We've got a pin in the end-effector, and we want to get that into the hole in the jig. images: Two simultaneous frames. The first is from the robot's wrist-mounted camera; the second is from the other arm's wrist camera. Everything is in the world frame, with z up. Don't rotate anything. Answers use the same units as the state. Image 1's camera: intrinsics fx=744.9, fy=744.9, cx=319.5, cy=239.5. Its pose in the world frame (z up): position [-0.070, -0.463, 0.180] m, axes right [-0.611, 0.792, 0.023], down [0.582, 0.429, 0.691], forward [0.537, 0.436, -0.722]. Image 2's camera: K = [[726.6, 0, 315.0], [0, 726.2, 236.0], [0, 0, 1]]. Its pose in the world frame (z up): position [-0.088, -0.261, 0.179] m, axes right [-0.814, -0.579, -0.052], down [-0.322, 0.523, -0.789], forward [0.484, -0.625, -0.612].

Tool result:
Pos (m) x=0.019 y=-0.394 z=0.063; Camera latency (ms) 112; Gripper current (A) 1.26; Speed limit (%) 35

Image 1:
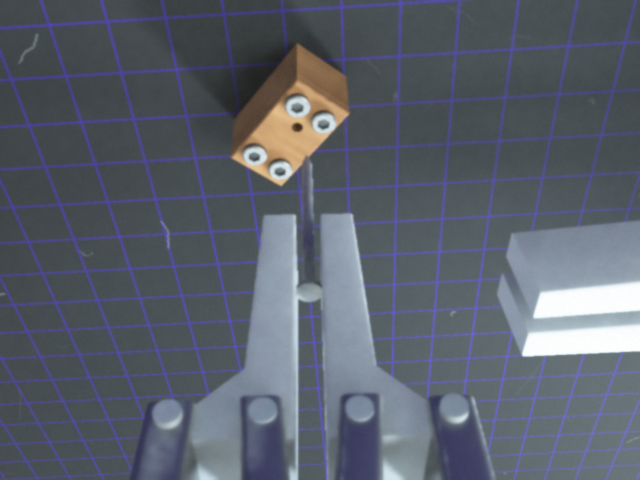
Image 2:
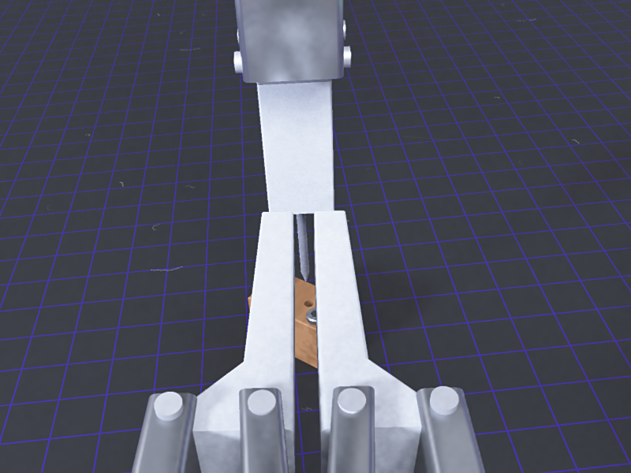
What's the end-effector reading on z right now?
0.063 m
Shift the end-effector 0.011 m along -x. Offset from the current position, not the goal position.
x=-0.011 y=0.000 z=0.000
